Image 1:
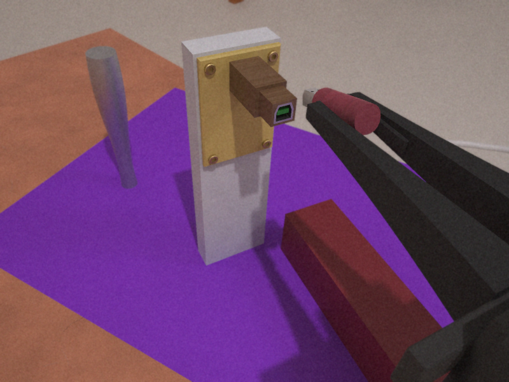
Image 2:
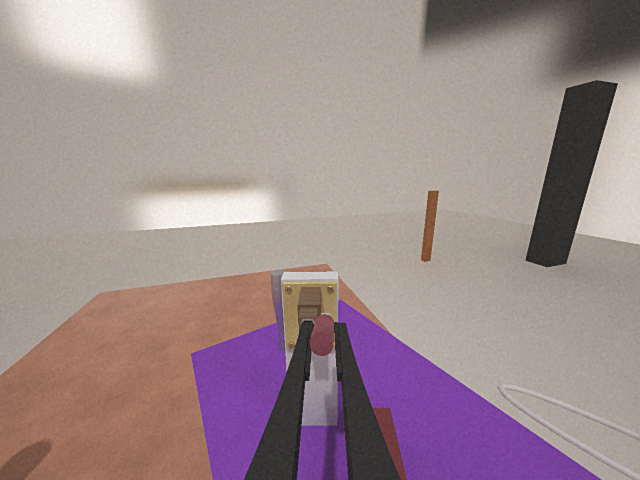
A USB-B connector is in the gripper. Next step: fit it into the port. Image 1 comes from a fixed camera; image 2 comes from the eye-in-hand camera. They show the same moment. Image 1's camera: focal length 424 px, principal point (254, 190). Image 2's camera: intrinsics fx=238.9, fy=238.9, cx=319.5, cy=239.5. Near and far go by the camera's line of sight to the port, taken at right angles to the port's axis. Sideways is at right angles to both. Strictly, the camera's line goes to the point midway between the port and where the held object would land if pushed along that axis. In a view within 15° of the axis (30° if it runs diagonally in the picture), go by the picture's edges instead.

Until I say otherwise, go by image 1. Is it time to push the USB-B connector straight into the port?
No. Tilt the USB-B connector's tail end 9.6° toward the bottom of the picture and 14.4° further from the camera, pivoting on its tip. Shift the USB-B connector 14 mm toward the bottom of the picture and 4 mm nearer to the camera. Then push it straight in.
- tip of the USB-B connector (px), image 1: (309, 96)
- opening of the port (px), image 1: (283, 112)
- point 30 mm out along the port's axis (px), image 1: (319, 147)
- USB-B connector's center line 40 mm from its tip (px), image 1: (361, 117)
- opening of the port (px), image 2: (308, 325)
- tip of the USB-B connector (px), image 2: (325, 318)
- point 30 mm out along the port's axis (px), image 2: (304, 356)
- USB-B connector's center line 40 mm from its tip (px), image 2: (322, 341)
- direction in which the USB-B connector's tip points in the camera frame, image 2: [0.07, 0.02, 1.00]
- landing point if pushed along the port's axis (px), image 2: (325, 317)
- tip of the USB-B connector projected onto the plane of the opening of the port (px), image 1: (308, 94)

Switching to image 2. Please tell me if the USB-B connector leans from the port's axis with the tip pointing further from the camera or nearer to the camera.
further

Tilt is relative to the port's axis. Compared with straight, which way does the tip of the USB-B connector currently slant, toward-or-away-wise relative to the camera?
Away from the camera

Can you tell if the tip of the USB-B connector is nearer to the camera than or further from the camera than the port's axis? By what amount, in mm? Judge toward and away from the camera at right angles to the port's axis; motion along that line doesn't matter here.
nearer, 7 mm

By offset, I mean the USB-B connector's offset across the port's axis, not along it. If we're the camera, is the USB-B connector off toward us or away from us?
toward us
